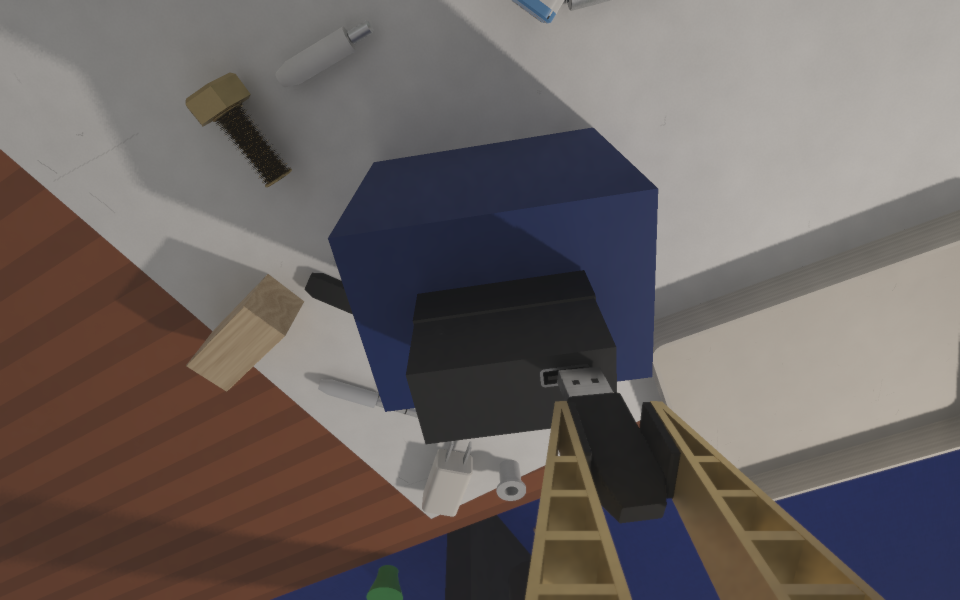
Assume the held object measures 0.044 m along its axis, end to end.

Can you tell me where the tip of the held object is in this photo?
[578, 374]
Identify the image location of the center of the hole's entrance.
[565, 375]
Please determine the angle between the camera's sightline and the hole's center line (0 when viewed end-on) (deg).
40.3°
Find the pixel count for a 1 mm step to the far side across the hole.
2.7
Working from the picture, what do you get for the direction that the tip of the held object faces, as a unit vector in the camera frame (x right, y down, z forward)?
[-0.13, -0.52, 0.84]
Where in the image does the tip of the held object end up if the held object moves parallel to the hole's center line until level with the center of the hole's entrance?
[577, 370]
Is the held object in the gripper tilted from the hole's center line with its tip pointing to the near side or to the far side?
near side
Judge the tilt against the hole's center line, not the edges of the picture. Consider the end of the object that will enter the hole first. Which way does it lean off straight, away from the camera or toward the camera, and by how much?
Toward the camera, 3.2°
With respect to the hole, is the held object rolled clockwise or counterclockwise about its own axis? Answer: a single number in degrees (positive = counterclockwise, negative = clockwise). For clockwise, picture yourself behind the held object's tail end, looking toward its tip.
-8.5
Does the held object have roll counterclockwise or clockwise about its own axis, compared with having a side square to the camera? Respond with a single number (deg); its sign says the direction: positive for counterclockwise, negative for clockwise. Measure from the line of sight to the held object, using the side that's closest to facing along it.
-24.7
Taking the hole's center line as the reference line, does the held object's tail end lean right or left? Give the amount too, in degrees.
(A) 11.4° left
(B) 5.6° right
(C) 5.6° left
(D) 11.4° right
B
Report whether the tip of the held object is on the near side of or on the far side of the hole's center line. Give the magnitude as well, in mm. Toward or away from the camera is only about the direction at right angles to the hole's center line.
near side, 0.8 mm
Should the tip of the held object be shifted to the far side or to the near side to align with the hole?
far side
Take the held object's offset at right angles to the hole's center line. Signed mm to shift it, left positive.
3.6 mm
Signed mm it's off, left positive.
-3.6 mm
